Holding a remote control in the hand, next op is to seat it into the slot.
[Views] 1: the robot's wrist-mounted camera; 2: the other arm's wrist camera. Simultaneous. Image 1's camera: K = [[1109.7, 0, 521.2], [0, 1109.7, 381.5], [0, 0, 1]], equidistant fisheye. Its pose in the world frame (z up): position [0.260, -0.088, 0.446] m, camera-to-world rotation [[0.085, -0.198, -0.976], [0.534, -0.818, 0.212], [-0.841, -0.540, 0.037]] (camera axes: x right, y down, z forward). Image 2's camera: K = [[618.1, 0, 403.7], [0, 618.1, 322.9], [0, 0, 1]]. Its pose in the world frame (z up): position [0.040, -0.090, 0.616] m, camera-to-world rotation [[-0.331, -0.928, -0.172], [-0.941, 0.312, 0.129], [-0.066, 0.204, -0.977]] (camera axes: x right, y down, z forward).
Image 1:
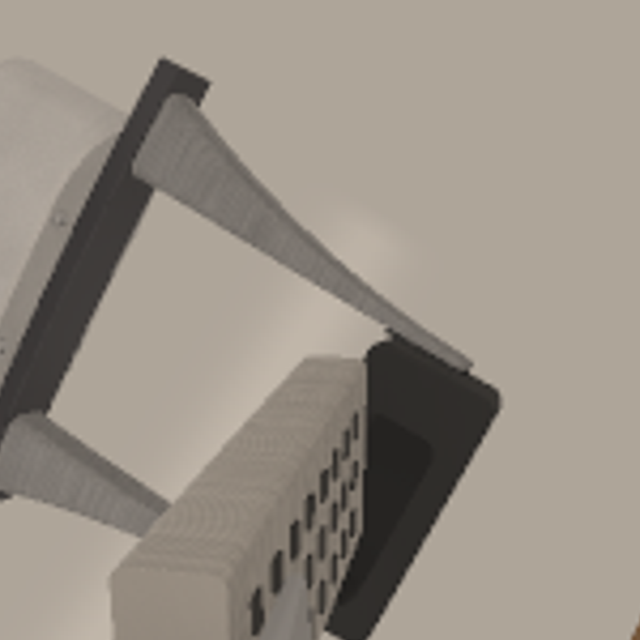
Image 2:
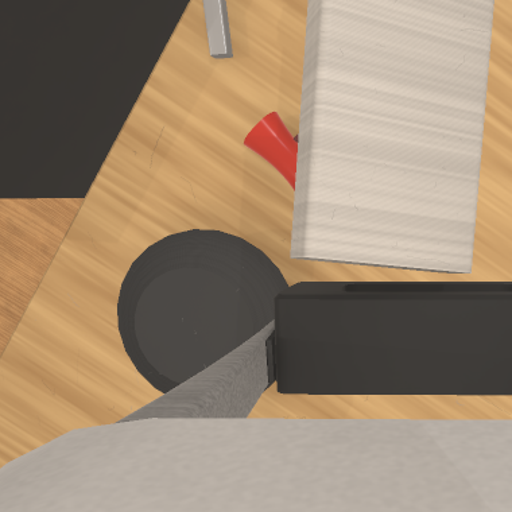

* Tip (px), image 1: [331, 447]
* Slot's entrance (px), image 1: [358, 511]
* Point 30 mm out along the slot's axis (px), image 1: [325, 545]
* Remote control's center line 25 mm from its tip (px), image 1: [310, 485]
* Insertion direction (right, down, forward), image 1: [0.06, -0.10, 0.99]
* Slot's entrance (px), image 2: [431, 287]
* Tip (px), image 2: [382, 266]
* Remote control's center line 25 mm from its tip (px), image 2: [391, 151]
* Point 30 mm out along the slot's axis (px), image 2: [431, 158]
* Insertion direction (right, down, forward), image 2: [0.00, 0.99, 0.17]
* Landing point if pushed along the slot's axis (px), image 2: [382, 292]
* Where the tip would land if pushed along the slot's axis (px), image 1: [338, 443]
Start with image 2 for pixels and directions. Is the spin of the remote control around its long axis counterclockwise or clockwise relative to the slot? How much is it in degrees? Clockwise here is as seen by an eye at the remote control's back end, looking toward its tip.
25.5° counterclockwise
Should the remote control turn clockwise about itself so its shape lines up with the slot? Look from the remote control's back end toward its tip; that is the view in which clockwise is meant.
Yes
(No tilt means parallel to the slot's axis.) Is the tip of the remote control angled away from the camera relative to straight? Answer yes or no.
no
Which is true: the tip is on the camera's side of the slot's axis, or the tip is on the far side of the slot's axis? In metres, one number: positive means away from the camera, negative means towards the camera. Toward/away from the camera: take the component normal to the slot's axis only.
-0.011
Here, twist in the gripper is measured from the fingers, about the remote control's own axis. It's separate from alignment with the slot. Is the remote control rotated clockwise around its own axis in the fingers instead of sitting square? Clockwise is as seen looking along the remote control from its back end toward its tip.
Yes
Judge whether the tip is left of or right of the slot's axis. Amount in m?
0.011 m left
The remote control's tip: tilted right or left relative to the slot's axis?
Left
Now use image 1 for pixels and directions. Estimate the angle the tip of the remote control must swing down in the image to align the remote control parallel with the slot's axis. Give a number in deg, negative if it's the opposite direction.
+7.2
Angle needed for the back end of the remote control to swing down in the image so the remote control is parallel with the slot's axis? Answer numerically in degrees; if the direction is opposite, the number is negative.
-7.2
